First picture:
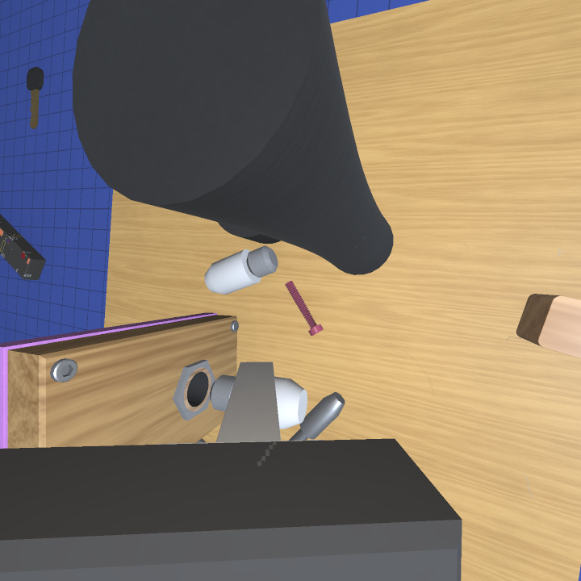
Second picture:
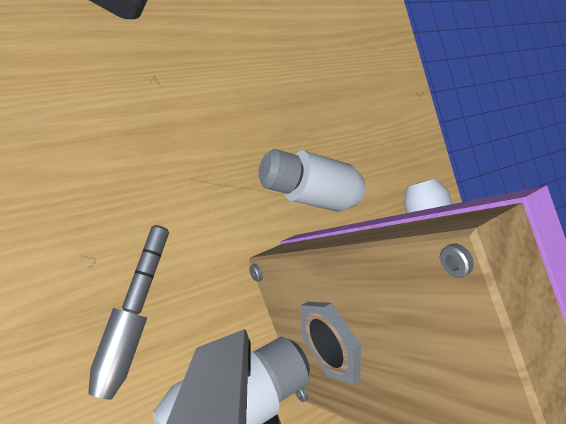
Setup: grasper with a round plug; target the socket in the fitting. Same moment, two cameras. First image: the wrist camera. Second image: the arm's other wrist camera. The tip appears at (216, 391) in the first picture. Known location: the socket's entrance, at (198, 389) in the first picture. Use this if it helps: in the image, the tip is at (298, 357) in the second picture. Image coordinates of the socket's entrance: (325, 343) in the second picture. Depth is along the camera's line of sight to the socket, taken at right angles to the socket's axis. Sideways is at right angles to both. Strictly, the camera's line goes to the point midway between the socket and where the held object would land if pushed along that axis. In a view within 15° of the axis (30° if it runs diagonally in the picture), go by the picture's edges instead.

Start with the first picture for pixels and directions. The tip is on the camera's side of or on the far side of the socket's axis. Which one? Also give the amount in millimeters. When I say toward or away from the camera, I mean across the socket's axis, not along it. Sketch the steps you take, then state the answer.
The first picture: tip at (216, 391), socket at (198, 389)
The second picture: tip at (298, 357), socket at (325, 343)
Let g be the gap along the axis, d the offset away from the first picture's camera, and s the offset downward in the first picture
s ≈ -0.4 mm
In the first picture it looks 8.5 mm out along the axis: 0.81 g + 0.58 d = 8.5
In the second picture it looks -0.4 mm across the axis (down is positive): -0.71 d - 0.71 s = -0.4
Solving: g = 9.8 mm, d = 1.0 mm
Answer: far side, 1.0 mm
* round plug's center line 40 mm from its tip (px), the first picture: (296, 404)
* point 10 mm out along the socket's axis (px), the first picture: (215, 392)
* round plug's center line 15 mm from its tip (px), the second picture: (255, 382)
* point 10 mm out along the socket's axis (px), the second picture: (299, 358)
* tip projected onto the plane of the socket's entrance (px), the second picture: (323, 342)
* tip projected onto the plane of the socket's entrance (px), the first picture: (199, 388)

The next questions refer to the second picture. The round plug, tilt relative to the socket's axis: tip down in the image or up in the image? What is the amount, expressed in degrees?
0 degrees
